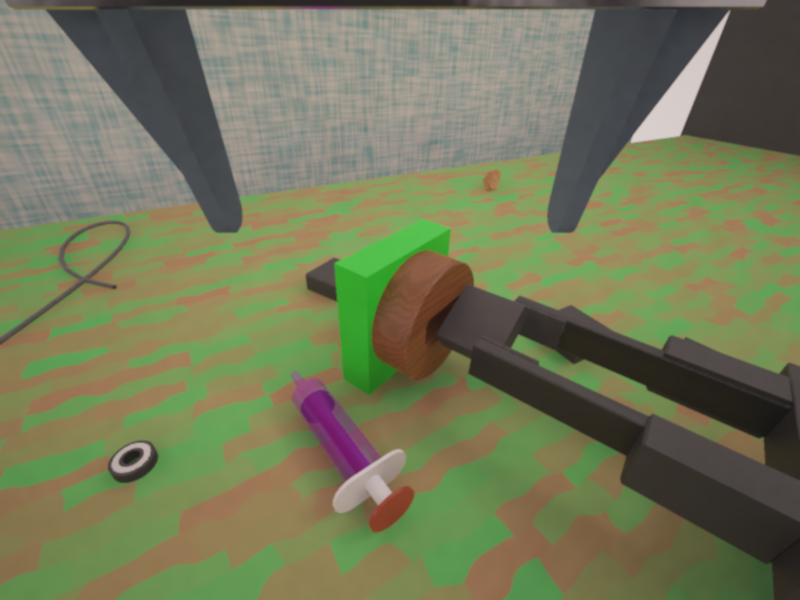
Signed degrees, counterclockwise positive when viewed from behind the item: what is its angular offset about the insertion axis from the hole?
+31.2
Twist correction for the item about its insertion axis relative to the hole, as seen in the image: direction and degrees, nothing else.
clockwise 31.2°
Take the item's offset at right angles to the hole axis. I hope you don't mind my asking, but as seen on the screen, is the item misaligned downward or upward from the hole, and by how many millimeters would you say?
Upward, 4.5 mm
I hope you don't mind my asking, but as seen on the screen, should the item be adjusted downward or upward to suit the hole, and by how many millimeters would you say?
Downward, 4.5 mm
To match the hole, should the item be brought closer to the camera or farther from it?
Closer
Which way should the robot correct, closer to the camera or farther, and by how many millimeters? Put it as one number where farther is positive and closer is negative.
-3.8 mm
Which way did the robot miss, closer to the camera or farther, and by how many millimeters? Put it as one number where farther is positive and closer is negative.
+3.8 mm
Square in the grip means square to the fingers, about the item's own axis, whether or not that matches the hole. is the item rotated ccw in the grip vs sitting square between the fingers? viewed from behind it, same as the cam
yes
